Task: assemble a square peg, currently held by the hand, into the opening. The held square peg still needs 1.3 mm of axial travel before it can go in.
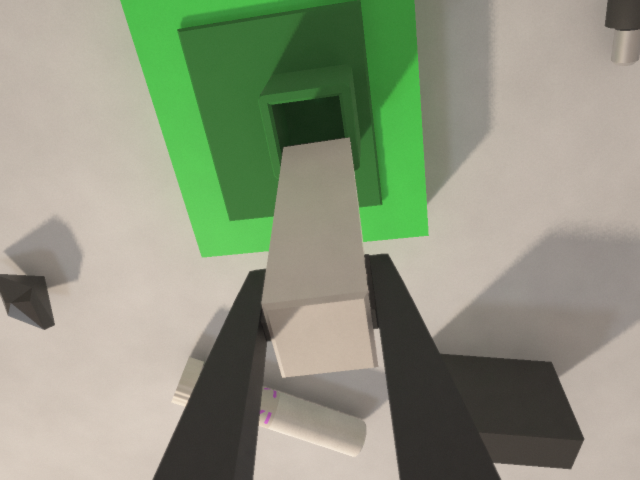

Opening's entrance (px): (310, 134)
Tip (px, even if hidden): (321, 171)
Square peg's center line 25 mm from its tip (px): (321, 208)
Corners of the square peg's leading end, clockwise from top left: (287, 148), (346, 139), (354, 192), (297, 200)
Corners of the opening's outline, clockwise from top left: (270, 105), (339, 96), (347, 161), (283, 168)
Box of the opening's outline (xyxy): [270, 96, 347, 168]
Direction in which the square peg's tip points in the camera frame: [0.00, -0.55, 0.84]
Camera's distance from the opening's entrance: 17.9 cm
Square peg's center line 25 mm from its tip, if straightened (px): (315, 205)
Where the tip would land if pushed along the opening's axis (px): (321, 169)
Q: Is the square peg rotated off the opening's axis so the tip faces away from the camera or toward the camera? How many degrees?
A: Toward, 1°
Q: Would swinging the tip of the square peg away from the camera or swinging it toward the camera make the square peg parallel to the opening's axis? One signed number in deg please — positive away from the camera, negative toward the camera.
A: +1
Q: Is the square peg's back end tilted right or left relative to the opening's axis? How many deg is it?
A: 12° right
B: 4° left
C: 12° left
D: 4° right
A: D
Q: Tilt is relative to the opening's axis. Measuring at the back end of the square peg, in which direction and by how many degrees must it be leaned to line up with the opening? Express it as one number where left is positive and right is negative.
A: +4°
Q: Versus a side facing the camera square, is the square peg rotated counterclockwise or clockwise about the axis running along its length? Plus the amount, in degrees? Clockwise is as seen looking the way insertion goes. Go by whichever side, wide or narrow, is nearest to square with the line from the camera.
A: Counterclockwise, 9°
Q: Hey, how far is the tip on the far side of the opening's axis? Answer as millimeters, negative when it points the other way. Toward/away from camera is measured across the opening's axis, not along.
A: +12
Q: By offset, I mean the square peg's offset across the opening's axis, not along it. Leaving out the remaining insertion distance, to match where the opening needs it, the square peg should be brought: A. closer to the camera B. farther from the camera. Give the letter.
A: A
